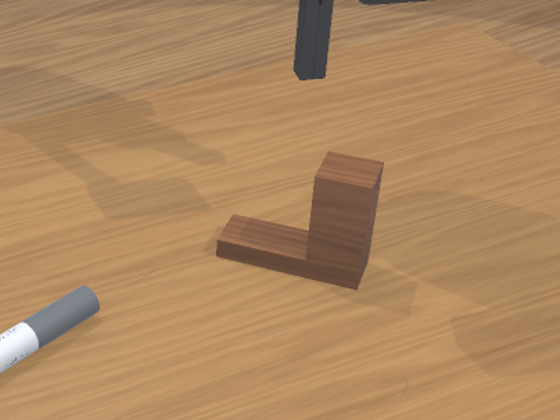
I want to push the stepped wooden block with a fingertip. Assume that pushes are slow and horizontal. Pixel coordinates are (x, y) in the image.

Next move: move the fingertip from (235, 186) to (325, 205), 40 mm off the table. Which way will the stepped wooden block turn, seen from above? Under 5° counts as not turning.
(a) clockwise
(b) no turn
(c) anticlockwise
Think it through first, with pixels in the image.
In the image, it goes mostly right.
The center of mass is at (323, 227). Projected to the push's height, it's at (326, 205).
The push's line passes through the center of mass.
Pushing right, through the center of mass, slides it with almost no turn.
Answer: b
